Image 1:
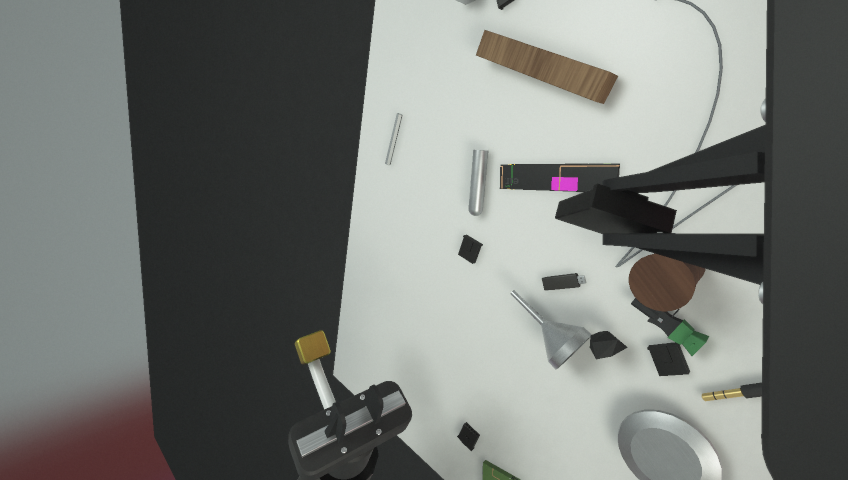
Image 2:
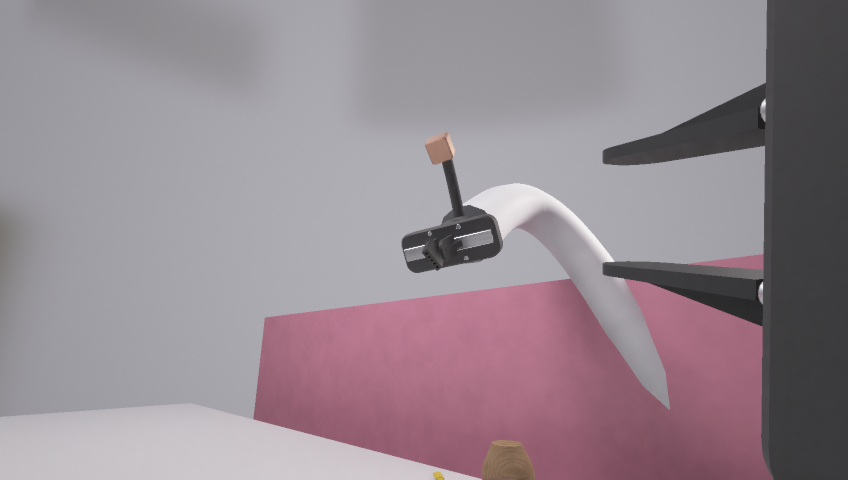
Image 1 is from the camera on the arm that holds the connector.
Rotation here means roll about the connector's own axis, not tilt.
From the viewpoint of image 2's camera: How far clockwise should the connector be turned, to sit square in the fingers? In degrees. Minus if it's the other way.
18

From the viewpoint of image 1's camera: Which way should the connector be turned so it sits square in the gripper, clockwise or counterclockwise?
Counterclockwise

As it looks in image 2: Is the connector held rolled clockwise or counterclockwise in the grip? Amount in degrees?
18° counterclockwise

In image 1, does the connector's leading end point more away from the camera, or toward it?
Away
